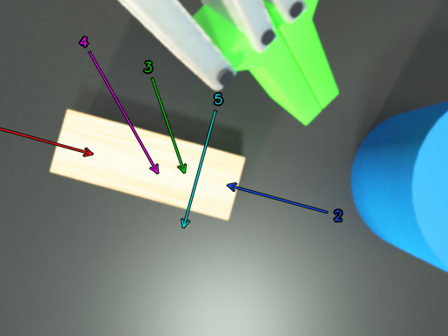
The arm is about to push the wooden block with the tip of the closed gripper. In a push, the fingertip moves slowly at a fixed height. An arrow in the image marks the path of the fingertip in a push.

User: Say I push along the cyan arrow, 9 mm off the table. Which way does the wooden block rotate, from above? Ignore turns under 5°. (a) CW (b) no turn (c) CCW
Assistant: a
